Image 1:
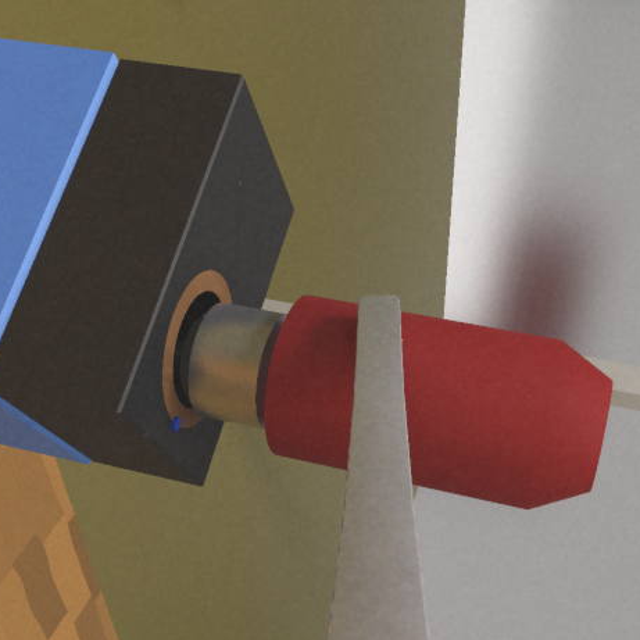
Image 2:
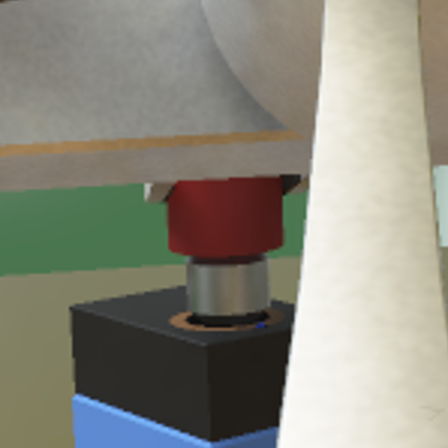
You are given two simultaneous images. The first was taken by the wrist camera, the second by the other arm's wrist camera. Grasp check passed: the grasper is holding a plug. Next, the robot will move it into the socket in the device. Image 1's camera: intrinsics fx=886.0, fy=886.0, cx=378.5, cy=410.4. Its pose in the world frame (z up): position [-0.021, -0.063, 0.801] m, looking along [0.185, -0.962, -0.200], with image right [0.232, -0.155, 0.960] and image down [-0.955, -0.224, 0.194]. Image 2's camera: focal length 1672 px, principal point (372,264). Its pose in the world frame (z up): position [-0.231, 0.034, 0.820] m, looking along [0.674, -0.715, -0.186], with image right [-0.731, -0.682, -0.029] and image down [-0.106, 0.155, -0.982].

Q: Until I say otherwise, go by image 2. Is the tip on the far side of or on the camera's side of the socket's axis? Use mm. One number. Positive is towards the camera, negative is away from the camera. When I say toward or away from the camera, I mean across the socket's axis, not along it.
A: 1.0
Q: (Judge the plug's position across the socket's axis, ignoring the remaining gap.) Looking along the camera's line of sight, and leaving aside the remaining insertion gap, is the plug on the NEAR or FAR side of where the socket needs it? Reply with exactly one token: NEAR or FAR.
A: NEAR
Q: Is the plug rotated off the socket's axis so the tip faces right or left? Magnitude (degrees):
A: 0°
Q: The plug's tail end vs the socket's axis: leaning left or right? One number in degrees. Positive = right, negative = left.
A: 0
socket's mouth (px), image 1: (200,349)
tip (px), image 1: (198,356)
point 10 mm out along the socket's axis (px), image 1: (268,363)
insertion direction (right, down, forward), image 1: [-0.96, -0.19, 0.20]
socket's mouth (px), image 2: (227,318)
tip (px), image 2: (229,318)
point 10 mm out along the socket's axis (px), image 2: (225,266)
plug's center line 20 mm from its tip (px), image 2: (225,214)
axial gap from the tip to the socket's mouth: 0.2 mm
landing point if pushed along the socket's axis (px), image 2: (230,319)
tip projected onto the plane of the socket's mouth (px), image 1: (197,356)
